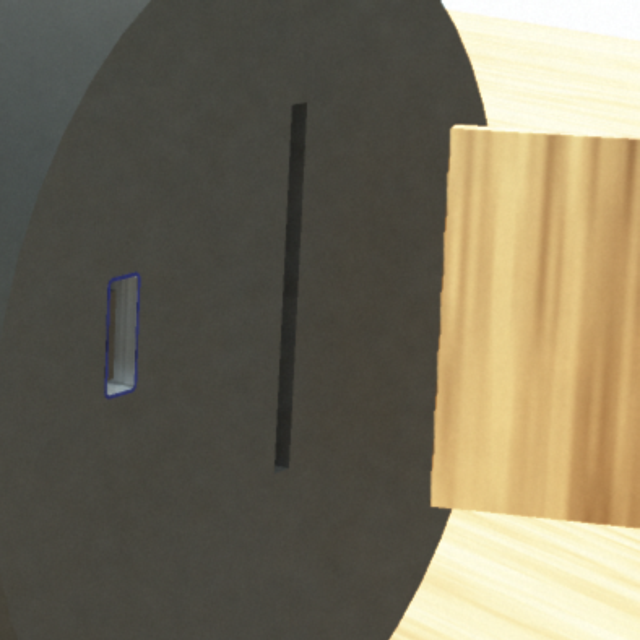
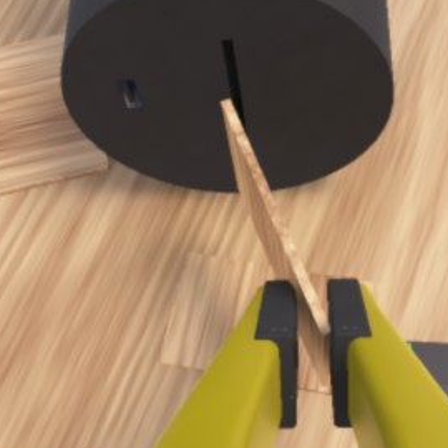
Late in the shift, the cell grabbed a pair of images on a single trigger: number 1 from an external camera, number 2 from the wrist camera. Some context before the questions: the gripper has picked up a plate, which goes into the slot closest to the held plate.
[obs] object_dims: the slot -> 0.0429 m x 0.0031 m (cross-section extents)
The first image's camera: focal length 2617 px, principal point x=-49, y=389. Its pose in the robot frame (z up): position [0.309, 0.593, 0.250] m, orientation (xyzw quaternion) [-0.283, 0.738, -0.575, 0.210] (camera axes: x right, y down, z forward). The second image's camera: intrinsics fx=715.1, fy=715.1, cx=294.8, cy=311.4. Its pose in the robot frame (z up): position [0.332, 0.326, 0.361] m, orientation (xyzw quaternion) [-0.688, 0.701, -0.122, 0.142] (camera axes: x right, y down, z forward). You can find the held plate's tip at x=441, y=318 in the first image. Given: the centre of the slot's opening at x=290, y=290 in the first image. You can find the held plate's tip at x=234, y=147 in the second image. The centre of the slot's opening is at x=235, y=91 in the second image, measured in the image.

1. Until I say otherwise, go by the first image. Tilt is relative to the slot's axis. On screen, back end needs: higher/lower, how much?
Lower, 5.5°
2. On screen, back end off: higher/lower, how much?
Higher, 5.5°
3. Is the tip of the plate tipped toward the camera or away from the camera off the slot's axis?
Toward
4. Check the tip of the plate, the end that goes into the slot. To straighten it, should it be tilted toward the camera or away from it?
Away from it
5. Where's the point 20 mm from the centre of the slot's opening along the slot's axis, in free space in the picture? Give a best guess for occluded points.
x=443, y=318
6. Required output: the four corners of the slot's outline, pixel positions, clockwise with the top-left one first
x=292, y=104, x=307, y=102, x=289, y=468, x=274, y=473
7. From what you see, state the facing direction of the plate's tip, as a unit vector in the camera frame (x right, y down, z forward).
[-0.94, -0.09, 0.34]
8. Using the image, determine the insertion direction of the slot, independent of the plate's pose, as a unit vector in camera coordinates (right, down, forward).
[-0.75, -0.18, 0.63]
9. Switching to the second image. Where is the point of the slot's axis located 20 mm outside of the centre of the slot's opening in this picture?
x=234, y=148
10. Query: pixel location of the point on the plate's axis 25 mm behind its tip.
x=264, y=217
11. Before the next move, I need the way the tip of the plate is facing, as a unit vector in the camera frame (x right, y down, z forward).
[-0.36, -0.86, 0.36]
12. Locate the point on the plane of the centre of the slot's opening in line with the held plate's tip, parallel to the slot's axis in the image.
x=235, y=91
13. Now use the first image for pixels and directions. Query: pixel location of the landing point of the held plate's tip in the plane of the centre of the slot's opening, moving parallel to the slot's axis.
x=290, y=290
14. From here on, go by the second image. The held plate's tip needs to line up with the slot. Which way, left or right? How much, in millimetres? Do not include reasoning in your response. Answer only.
0 mm
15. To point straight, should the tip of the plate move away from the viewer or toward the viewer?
toward
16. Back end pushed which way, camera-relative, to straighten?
Away from the camera.
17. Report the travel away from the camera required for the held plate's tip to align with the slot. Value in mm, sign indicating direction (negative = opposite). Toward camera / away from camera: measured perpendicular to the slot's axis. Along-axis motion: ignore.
0
